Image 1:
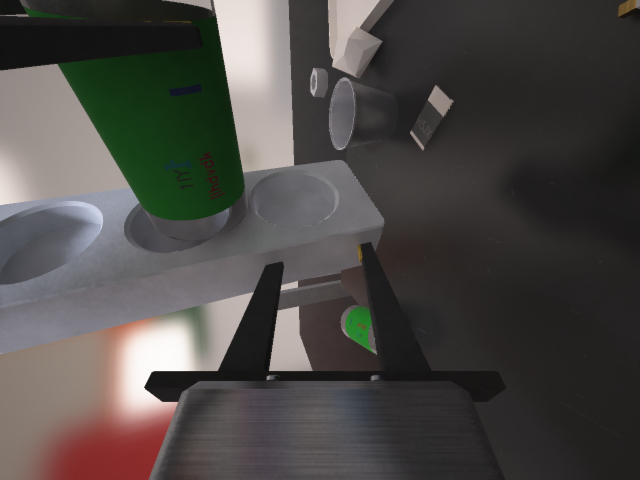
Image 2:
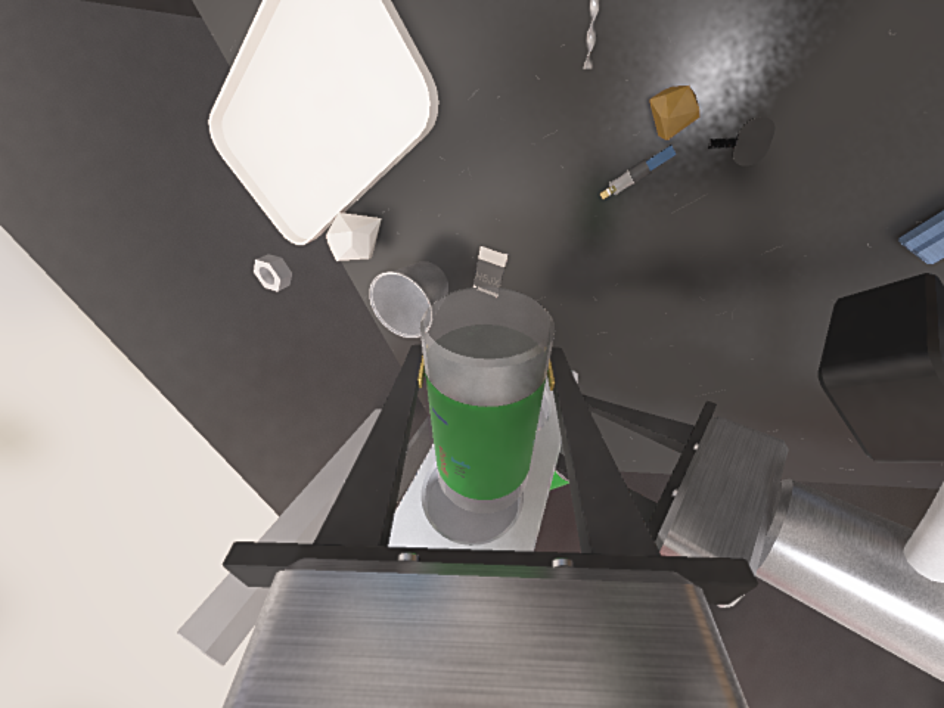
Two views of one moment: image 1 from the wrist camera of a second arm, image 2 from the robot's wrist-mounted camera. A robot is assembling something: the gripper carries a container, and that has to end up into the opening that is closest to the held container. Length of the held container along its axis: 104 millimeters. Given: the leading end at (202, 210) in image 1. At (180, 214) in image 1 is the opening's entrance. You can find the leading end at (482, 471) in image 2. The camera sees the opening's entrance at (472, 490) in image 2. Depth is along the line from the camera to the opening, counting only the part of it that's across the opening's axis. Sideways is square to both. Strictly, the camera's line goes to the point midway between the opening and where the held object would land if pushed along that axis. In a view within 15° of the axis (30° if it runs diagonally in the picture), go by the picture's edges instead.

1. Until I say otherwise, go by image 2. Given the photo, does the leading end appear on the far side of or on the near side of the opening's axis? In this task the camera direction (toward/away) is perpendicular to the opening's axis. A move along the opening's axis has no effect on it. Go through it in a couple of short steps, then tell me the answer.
Image 2: leading end at (482, 471), opening at (472, 490)
Image 1: leading end at (202, 210), opening at (180, 214)
Let g be the gap along the axis, d the offset away from image 2's camera, and s the offset to the right in image 2
s ≈ 5.6 mm
In image 2 it looks 10.2 mm out along the axis: 0.44 g + 0.9 d - 0.03 s = 10.2
In image 1 it looks -2.2 mm out along the axis: 0.79 g + 0.03 d - 0.62 s = -2.2
Solving: g = 1.2 mm, d = 10.9 mm
So: Far side
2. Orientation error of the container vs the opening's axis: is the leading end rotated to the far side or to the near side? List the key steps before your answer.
Leading end at (482, 471)
50 mm back along its center line: (484, 413)
If it were straight, that would be at (484, 417)
The difference has a component of 4.1 px to the far side
At about 1.72 px/mm, that's 4.1 / 1.72 = 2.4 mm
Its back end leans asin(2.4 / 50) = 3° that way, so its leading end points to the near side
So: Near side
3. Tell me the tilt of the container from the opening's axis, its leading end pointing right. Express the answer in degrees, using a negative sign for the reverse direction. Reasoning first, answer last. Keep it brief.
Leading end at (482, 471)
50 mm back along its center line: (484, 413)
If it were straight, that would be at (484, 417)
The difference has a component of 0.3 px right
At about 2.13 px/mm, that's 0.3 / 2.13 = 0.1 mm
Its back end leans asin(0.1 / 50) = 0° that way
So: 0
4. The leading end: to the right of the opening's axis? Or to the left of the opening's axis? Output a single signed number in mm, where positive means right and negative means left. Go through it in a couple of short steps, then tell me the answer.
Leading end at (482, 471), opening at (472, 490)
Gap along the axis ≈ 1.3 mm
Pushed straight in, it lands at (482, 472)
Its miss has a component of 10.1 px right
Scale that way ≈ 1.8 px/mm
Offset = 10.1 / 1.8 = 5.6 mm
So: 5.6
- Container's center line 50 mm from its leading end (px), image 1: (170, 118)
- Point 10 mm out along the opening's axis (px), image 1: (173, 200)
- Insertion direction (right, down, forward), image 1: [-0.05, 0.64, 0.76]
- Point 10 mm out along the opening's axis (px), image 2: (472, 481)
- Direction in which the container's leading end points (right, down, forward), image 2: [0.00, 0.75, 0.66]
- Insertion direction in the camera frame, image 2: [0.01, 0.72, 0.69]
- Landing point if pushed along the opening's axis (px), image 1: (203, 211)
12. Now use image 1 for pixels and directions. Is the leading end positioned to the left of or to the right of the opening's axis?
Right
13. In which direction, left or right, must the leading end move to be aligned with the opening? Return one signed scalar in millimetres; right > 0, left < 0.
-11.3
